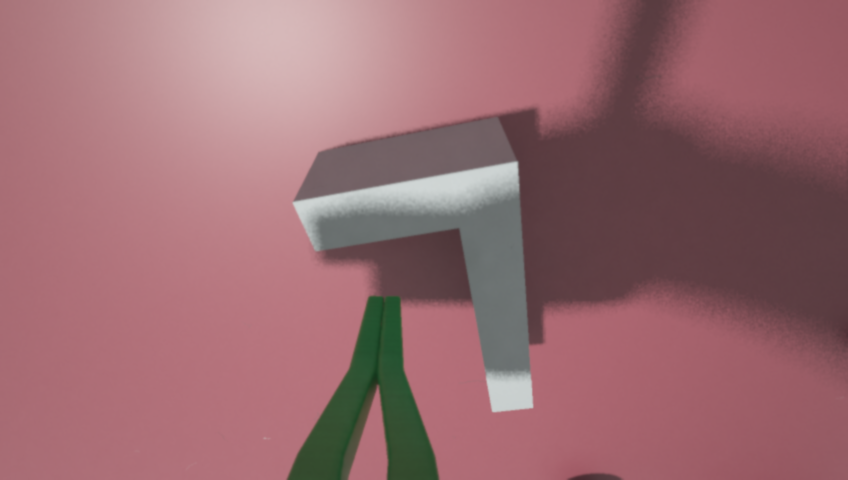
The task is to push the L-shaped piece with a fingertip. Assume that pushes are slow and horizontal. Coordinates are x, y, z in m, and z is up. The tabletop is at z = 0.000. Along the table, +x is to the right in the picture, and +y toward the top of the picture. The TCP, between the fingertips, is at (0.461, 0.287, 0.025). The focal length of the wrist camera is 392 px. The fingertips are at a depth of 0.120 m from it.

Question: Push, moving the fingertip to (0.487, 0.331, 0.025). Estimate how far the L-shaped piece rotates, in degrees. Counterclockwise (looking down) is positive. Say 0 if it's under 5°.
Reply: -15
